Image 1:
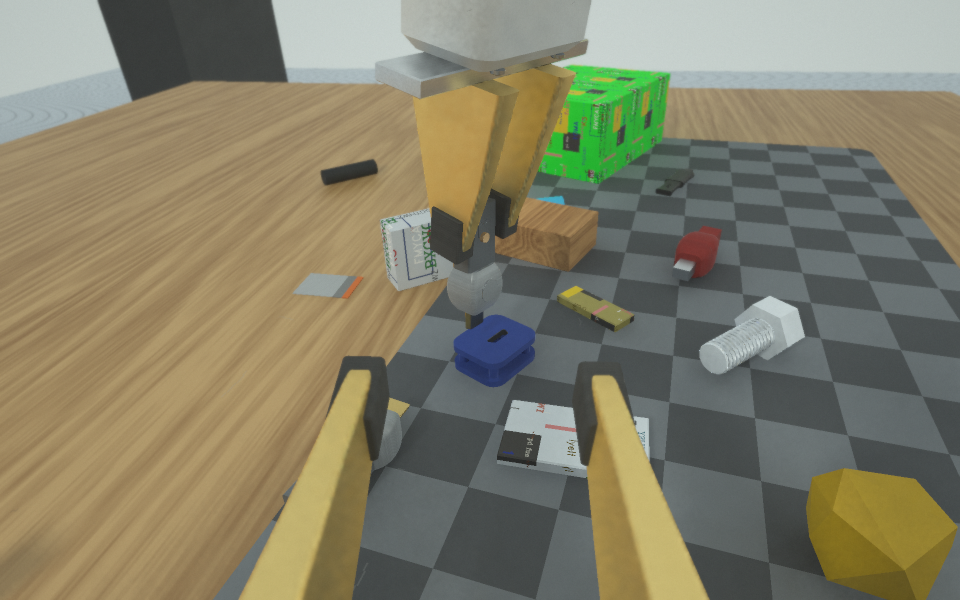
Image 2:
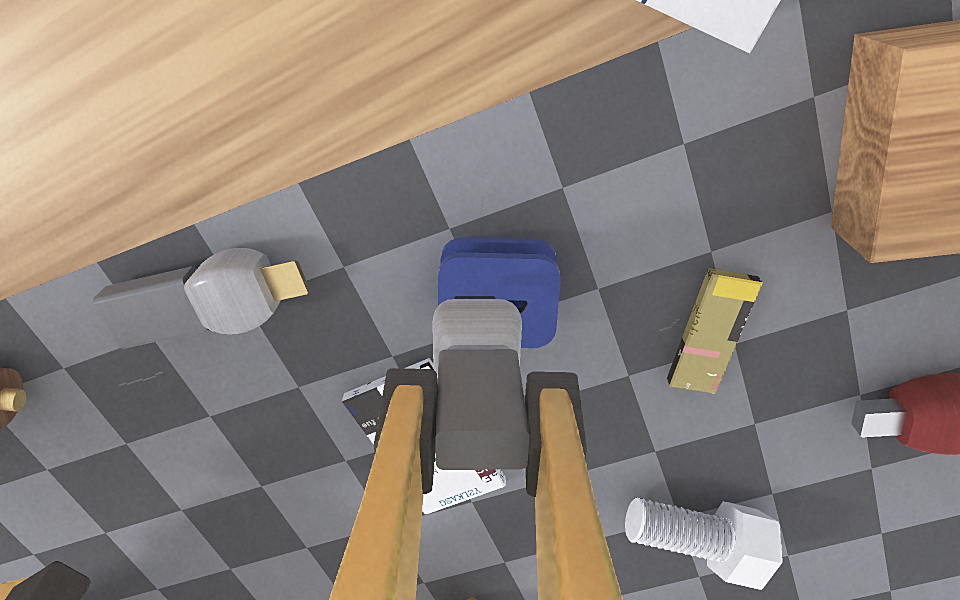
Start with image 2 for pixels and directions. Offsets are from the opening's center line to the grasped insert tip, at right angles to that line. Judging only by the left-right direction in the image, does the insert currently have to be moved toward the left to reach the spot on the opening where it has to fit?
No

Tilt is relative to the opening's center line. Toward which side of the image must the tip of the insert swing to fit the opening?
Right

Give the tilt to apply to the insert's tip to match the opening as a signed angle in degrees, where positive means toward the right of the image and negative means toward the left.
+3°

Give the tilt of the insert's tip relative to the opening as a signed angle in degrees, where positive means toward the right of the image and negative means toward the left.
-3°

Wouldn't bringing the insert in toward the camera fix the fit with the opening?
No

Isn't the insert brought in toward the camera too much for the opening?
Yes
